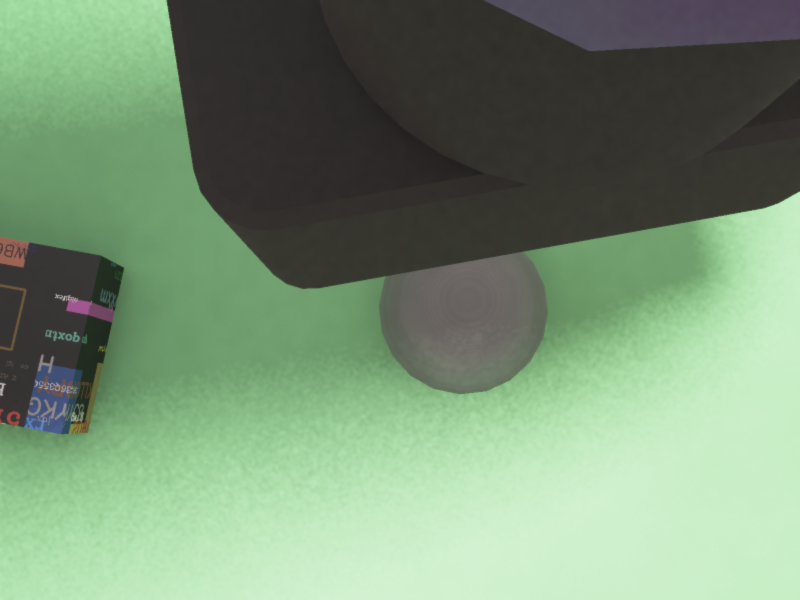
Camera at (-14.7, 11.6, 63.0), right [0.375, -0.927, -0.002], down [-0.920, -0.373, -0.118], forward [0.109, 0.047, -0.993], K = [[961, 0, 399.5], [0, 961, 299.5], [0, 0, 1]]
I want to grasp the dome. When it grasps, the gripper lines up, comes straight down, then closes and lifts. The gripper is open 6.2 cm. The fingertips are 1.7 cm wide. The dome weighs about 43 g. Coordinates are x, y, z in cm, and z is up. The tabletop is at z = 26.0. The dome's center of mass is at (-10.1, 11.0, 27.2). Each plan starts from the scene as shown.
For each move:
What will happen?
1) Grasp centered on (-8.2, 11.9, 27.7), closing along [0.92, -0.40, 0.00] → A finger hits the dome on the way in.
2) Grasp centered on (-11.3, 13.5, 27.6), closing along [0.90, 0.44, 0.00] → It slips out as the fingers close.
